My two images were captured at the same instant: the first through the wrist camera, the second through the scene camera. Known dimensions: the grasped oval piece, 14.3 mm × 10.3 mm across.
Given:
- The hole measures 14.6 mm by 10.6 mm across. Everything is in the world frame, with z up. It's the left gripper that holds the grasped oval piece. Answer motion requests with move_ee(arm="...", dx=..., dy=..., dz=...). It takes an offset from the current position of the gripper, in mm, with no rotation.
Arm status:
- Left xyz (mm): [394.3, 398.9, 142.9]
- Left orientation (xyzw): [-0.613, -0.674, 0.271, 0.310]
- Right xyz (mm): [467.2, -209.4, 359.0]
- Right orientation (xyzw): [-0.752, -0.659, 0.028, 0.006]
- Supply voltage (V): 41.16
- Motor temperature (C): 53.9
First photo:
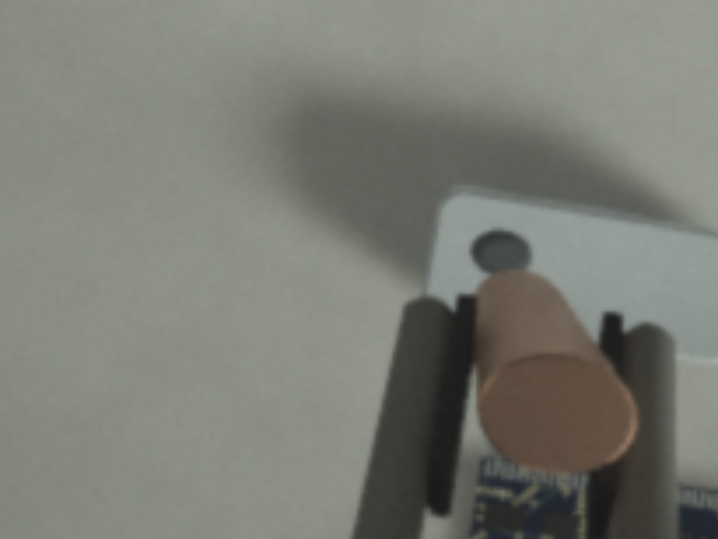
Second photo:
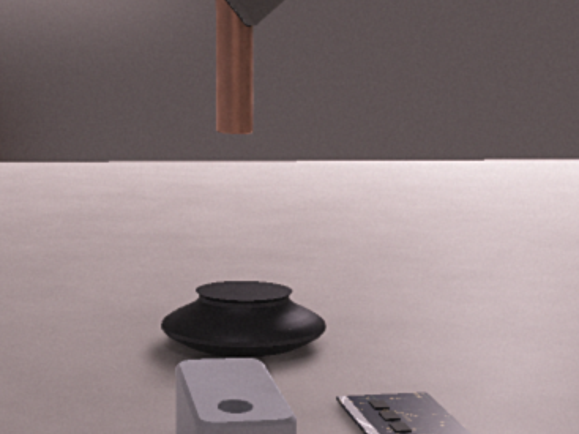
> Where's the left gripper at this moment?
[394.3, 398.9, 142.9]
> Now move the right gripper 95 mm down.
move_ee(arm="right", dx=0.0, dy=0.0, dz=-95.0)
